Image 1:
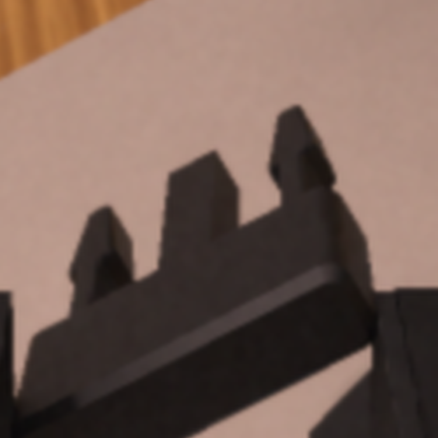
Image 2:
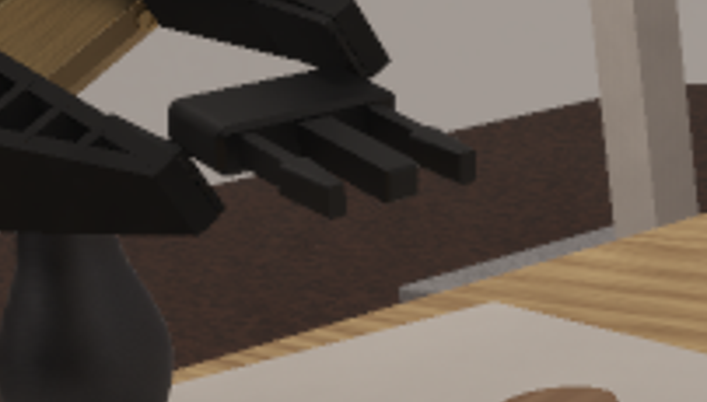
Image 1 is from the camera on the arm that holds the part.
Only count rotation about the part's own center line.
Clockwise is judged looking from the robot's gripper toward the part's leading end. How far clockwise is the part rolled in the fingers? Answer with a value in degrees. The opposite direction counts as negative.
-30
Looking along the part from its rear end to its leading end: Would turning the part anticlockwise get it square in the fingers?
No
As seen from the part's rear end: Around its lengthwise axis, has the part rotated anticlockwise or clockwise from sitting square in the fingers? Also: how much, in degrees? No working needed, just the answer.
30 degrees anticlockwise
